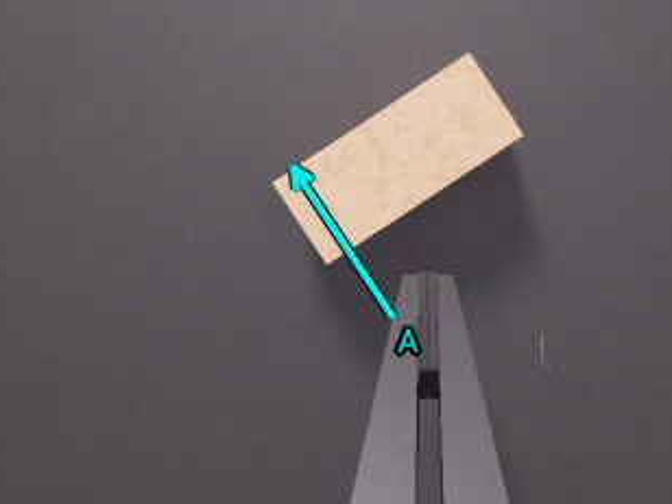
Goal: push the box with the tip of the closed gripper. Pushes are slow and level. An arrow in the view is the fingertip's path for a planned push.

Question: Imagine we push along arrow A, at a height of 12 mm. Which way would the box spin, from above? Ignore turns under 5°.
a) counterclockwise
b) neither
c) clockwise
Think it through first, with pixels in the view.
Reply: The push goes from [392, 316] to [293, 168].
In the view, it goes mostly up.
The center of mass is at [400, 156].
The push's line passes left of the center of mass.
Pushing up, left of the center of mass, turns it clockwise.
Answer: c
